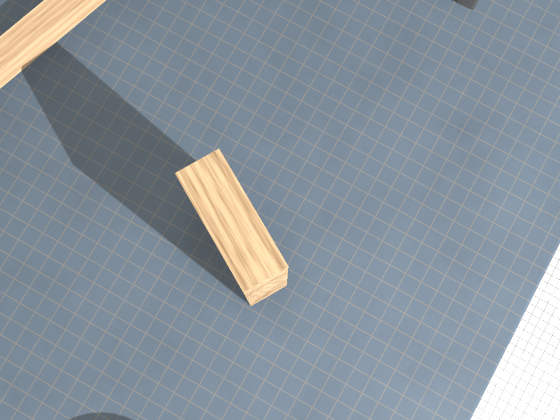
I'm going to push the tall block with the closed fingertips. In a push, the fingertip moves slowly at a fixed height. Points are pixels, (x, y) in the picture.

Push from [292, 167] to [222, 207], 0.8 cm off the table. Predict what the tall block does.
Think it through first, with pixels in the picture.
In the picture, it goes mostly left.
The center of mass is at [236, 235]. Projected to the push's height, it's at [240, 245].
The push's line passes above the center of mass.
Pushing left, above the center of mass, turns it counterclockwise.
Answer: It slides, and turns counterclockwise by about 30° (seen from above).
